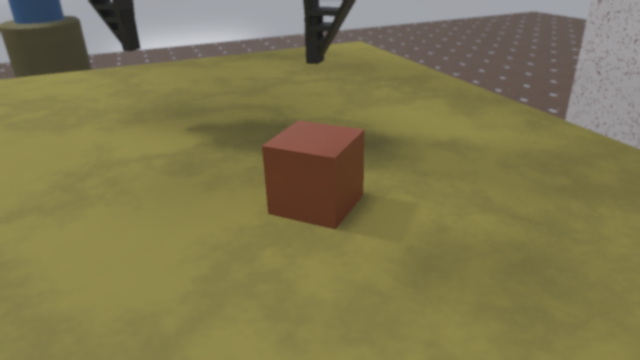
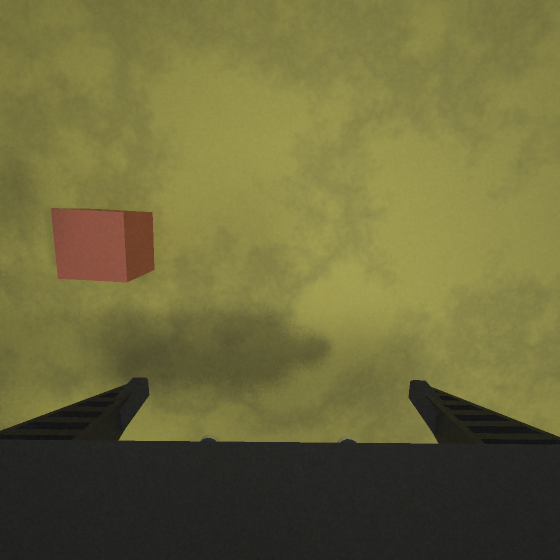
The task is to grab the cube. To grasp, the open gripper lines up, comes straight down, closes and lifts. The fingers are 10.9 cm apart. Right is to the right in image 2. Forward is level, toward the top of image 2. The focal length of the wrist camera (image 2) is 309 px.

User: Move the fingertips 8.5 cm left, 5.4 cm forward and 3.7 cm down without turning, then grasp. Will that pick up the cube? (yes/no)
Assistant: yes
